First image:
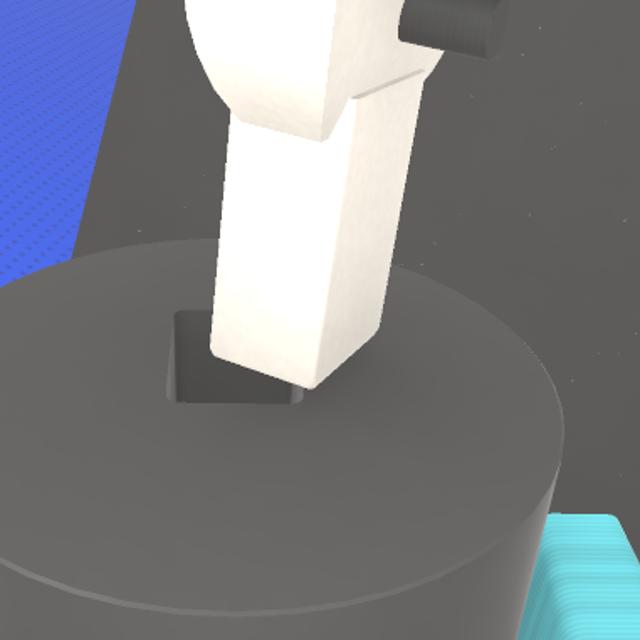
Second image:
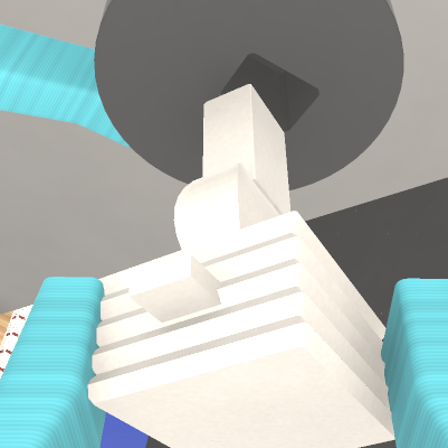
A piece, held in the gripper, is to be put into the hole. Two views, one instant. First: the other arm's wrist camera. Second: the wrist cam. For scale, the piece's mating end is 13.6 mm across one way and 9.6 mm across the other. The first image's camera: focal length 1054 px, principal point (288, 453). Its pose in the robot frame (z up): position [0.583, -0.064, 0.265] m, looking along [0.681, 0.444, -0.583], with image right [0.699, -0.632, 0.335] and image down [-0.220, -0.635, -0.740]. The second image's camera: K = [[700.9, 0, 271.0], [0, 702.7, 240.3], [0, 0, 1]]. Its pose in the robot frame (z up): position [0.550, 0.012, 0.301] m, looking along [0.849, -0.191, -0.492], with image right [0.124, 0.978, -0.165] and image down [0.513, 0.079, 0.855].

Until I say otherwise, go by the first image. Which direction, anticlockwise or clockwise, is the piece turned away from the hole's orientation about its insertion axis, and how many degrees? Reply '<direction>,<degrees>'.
clockwise,30
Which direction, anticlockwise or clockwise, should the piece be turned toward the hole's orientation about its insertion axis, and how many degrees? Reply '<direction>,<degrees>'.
anticlockwise,30
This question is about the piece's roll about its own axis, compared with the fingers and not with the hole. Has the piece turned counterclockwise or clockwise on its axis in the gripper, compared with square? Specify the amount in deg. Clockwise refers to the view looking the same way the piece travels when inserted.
counterclockwise, 28 degrees
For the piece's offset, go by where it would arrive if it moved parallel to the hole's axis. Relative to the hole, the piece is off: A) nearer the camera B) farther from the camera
A
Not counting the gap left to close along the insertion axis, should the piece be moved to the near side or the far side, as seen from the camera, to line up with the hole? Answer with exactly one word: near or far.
far
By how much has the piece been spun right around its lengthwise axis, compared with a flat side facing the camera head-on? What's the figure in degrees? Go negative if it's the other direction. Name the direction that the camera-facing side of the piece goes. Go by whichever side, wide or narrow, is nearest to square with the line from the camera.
-23
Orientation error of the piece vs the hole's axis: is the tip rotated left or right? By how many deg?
left, 4 degrees
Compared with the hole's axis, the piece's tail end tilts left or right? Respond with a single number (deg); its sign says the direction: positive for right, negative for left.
4
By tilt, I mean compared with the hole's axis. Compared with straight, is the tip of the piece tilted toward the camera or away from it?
The tip is tilted 5° toward the camera.
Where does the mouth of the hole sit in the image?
(234, 353)
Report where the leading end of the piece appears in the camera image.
(297, 344)
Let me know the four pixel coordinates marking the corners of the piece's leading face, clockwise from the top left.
(212, 355), (284, 304), (375, 333), (312, 390)
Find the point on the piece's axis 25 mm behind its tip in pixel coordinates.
(339, 33)
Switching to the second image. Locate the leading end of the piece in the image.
(244, 116)
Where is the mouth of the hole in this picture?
(269, 94)
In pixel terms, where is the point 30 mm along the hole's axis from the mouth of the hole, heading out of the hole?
(274, 210)
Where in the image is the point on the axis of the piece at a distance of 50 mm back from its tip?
(254, 367)
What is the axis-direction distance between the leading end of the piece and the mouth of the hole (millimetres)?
2.3 mm
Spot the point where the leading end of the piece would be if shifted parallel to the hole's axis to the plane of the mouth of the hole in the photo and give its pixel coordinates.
(244, 109)
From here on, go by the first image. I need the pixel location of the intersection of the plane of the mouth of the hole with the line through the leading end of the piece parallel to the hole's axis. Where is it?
(295, 366)
